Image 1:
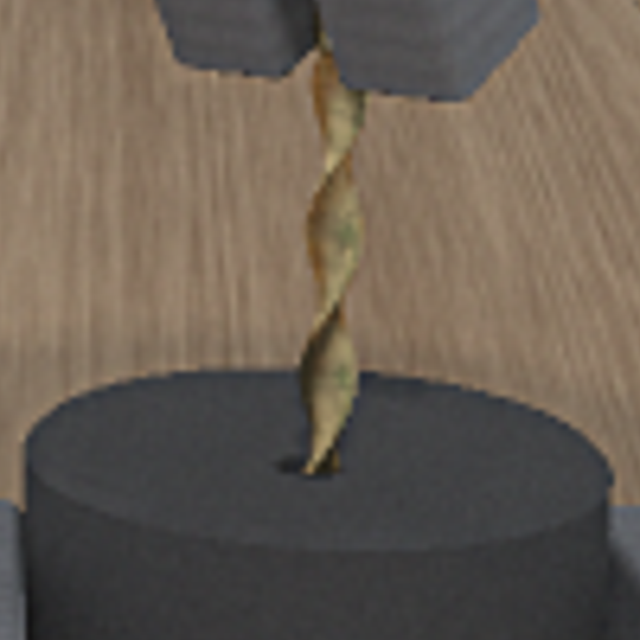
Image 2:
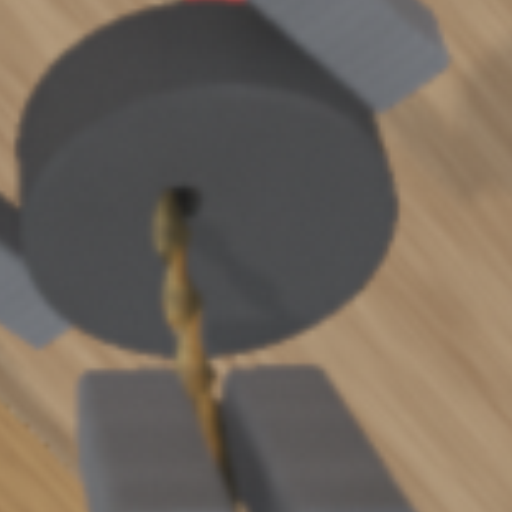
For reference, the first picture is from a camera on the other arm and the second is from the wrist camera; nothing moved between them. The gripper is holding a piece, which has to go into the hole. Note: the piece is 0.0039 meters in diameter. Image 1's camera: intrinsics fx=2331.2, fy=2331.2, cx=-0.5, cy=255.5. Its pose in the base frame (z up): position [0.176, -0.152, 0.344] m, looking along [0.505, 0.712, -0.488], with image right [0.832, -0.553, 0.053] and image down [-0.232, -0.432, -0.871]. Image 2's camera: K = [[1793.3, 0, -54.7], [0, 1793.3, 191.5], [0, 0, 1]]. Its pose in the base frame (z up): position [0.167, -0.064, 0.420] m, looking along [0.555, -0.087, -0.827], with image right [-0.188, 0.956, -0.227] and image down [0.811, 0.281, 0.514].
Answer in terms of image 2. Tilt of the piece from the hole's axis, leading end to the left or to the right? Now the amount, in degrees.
0°

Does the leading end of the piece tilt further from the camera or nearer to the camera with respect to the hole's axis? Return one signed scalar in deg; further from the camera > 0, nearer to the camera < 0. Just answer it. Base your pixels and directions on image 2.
-1

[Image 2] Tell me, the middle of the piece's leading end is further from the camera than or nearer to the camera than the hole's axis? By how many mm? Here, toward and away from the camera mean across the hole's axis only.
nearer, 1 mm
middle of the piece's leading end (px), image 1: (322, 468)
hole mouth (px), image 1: (308, 464)
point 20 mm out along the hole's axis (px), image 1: (320, 178)
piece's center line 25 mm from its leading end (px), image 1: (340, 103)
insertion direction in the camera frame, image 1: [-0.01, 0.98, 0.22]
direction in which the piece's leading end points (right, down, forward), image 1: [-0.02, 0.98, 0.19]
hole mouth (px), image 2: (181, 203)
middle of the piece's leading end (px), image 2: (167, 202)
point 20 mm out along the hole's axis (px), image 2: (202, 338)
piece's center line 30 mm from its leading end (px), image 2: (203, 417)
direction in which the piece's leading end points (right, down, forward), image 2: [-0.02, -0.68, 0.73]
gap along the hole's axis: 0 mm
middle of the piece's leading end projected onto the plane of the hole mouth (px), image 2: (167, 200)
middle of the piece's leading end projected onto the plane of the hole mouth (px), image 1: (322, 471)

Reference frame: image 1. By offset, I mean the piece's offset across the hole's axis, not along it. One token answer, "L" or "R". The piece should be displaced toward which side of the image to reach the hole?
L

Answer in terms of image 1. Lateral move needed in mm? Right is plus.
-1 mm
